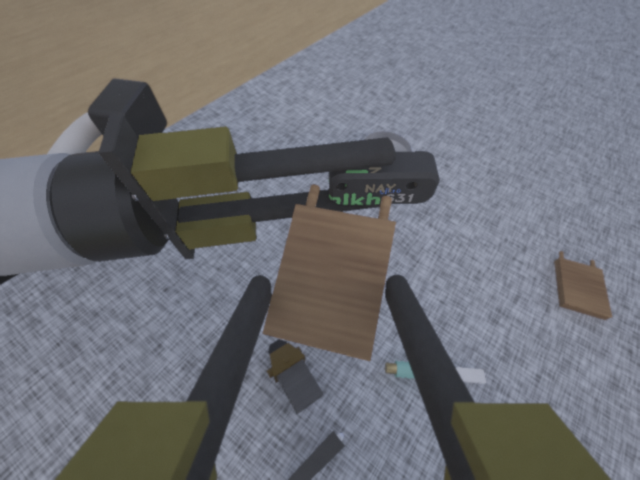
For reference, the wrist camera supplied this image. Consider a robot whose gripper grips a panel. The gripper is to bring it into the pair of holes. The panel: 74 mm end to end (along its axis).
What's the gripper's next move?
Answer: Tilt the panel's back end 15.4° right and 15.4° toward the camera, pivoting on its tip. Roll it 4.0° clockwise, as seen from its back end. Move the panel 13.1 mm right and 7.3 mm away from the camera. Then slide it straight in.
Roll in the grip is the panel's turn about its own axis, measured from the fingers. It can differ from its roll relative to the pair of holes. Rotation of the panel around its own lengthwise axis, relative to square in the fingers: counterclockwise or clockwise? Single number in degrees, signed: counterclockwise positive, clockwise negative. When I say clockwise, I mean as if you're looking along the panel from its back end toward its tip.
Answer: +6.1
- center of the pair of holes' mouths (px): x=376, y=186
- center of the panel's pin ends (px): x=350, y=191
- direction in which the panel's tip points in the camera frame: [0.22, -0.95, 0.22]
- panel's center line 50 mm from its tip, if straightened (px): x=355, y=286
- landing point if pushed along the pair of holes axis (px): x=350, y=179
